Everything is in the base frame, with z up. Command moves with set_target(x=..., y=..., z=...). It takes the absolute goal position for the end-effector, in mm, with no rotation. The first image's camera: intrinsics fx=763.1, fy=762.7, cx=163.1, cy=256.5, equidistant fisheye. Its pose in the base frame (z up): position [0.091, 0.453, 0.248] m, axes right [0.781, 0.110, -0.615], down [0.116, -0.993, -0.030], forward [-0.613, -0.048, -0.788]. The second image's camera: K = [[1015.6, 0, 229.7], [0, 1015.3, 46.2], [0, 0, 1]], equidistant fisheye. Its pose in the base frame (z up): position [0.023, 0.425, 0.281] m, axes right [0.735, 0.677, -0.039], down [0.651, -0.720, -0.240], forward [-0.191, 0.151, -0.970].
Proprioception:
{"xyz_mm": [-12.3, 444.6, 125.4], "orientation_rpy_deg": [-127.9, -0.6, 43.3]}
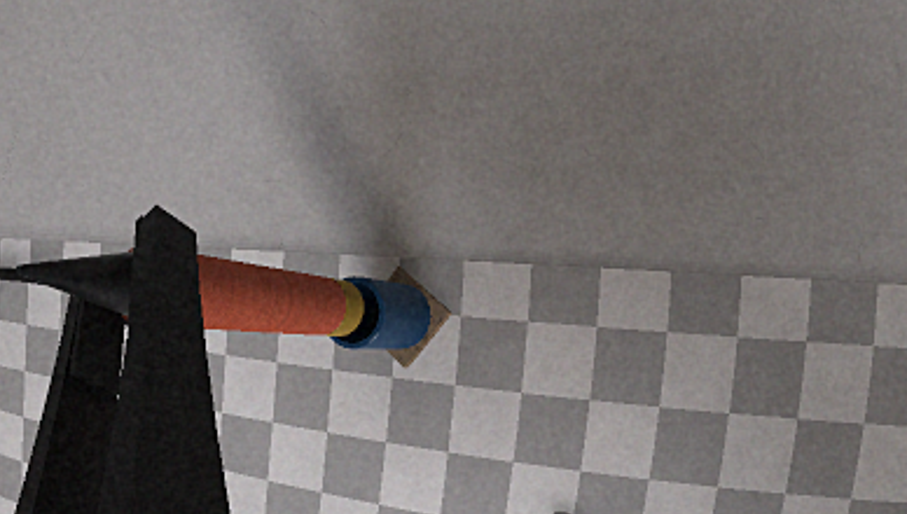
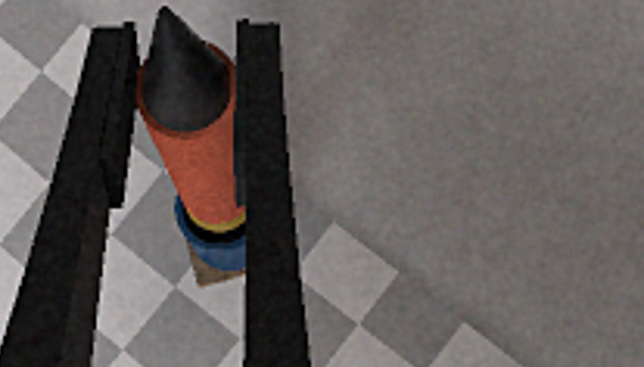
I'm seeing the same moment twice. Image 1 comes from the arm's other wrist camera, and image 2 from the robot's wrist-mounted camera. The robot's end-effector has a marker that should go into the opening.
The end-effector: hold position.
set_target(x=-12.3, y=444.6, z=125.4)
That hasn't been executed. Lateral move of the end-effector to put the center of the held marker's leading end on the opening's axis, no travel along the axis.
set_target(x=-12.2, y=443.7, z=125.5)
